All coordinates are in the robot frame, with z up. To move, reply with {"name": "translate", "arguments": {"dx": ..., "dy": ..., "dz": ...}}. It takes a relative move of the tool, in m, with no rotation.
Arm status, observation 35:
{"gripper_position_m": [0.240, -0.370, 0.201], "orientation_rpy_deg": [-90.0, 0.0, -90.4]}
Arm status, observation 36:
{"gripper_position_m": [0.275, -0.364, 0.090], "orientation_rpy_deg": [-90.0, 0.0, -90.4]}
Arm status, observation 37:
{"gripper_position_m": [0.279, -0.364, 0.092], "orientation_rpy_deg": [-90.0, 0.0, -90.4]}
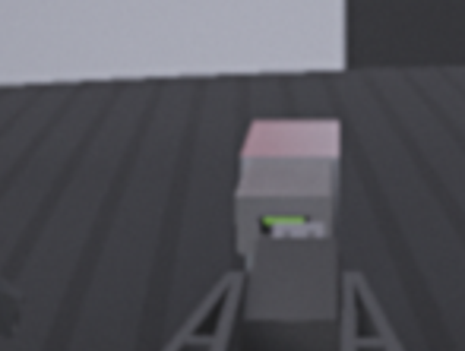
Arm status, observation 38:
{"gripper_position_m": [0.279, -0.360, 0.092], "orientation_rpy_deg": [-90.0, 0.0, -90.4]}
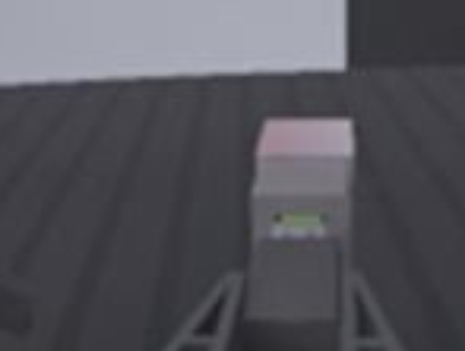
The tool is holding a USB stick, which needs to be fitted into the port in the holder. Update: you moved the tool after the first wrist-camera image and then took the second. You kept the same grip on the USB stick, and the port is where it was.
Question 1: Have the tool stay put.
{"name": "translate", "arguments": {"dx": 0.000, "dy": 0.000, "dz": 0.000}}
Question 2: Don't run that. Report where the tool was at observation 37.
[0.279, -0.364, 0.092]
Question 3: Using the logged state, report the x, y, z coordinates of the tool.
[0.279, -0.360, 0.092]
